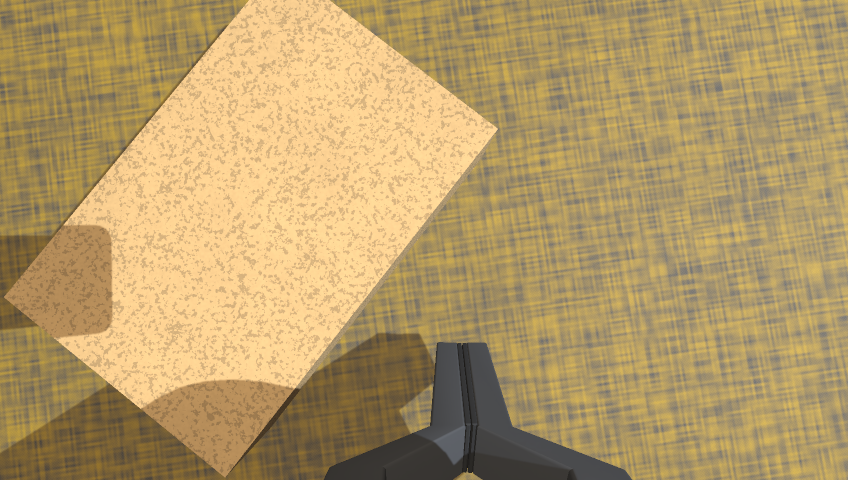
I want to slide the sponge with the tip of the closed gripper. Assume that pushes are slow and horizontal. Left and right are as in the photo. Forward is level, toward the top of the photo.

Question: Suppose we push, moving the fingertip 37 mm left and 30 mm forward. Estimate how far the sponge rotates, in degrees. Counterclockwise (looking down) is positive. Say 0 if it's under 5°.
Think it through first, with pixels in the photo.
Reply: The push goes from (460, 365) to (322, 252).
In the photo, it goes mostly left.
The center of mass is at (275, 218).
The push's line passes through the center of mass.
Pushing left, through the center of mass, slides it with almost no turn.
Answer: 0
